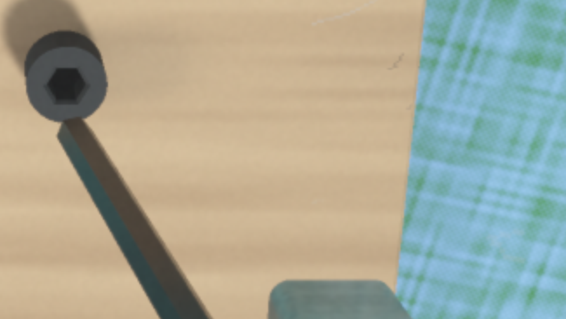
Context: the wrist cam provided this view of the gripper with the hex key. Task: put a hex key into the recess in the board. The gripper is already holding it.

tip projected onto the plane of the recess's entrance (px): (67, 96)
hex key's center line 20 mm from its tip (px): (123, 214)
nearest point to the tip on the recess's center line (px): (72, 119)
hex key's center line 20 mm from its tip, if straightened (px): (88, 218)
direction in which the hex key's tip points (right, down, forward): [-0.16, -0.30, 0.94]
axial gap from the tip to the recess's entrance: 10 mm
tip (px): (73, 131)
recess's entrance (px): (66, 85)

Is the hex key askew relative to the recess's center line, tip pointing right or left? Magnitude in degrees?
9° left

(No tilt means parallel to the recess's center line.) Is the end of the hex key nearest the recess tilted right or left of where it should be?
left

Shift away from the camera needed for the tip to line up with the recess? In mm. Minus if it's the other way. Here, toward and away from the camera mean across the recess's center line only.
-1
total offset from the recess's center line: 1 mm
